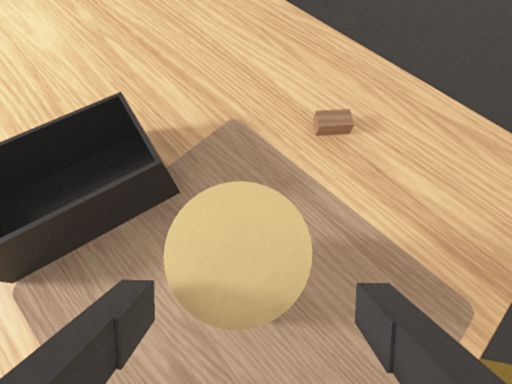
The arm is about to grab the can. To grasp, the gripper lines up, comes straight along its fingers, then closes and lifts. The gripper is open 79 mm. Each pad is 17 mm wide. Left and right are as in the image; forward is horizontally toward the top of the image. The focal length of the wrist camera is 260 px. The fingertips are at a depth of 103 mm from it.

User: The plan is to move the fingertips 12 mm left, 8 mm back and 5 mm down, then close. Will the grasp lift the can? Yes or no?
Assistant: No

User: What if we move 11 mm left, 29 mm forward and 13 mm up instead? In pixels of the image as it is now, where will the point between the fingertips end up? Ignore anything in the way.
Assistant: (226, 220)

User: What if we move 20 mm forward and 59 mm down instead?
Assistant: (255, 270)

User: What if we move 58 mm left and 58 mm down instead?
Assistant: (158, 305)

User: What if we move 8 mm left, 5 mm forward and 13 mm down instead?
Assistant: (238, 289)

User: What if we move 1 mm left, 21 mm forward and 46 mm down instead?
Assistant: (253, 266)

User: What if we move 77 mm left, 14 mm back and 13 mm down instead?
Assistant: (71, 339)

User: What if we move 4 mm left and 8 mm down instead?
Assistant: (246, 302)
